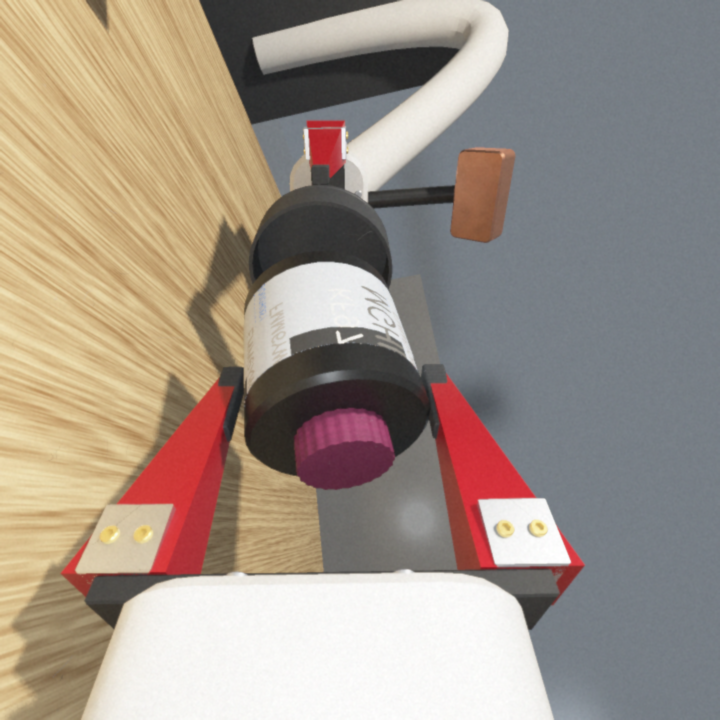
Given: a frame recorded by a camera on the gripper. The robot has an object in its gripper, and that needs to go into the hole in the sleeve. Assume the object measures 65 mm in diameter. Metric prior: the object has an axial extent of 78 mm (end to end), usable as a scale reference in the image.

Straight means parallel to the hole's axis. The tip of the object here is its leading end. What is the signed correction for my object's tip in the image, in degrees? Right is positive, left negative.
10°
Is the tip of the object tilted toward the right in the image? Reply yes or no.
no
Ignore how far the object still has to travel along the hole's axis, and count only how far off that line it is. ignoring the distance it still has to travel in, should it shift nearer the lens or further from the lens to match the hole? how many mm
nearer the lens, 3.5 mm
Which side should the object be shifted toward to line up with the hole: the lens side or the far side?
the lens side
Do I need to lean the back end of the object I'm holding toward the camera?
Yes.
